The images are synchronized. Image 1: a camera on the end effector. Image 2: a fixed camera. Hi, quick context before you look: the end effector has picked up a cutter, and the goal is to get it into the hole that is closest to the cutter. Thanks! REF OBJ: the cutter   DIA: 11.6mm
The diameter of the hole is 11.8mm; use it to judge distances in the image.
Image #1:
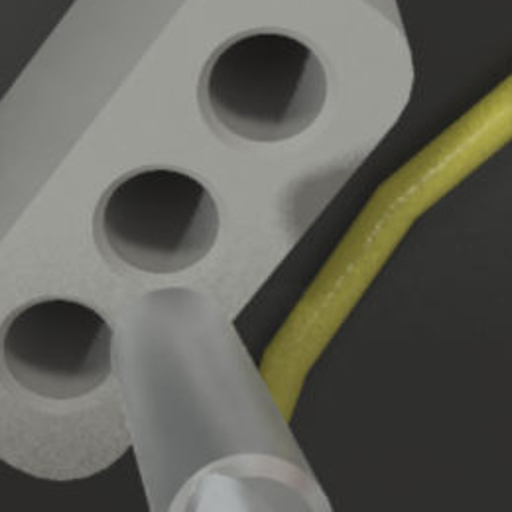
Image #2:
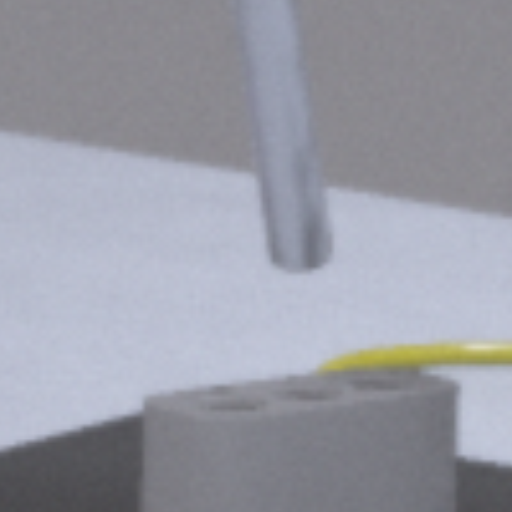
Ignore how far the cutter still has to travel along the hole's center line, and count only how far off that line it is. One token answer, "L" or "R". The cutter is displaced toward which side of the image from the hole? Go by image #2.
L
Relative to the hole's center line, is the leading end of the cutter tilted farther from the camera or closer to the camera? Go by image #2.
Farther
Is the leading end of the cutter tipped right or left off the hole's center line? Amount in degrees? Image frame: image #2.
Right, 8°
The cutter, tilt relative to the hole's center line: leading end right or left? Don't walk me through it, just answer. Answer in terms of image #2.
Right
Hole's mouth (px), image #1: (161, 227)
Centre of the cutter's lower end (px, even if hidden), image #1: (172, 348)
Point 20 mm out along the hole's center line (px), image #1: (161, 325)
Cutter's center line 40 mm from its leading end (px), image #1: (225, 478)
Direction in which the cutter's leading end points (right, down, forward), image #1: [-0.05, -0.04, 1.00]
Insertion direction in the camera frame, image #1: [0.03, -0.32, 0.95]
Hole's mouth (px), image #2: (304, 391)
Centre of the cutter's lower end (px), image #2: (301, 260)
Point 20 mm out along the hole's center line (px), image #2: (307, 283)
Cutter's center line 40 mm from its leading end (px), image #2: (272, 52)
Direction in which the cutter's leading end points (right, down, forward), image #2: [0.01, 0.84, 0.54]
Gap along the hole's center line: 24.1 mm
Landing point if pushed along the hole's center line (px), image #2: (298, 391)
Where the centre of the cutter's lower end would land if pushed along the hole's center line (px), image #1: (171, 226)
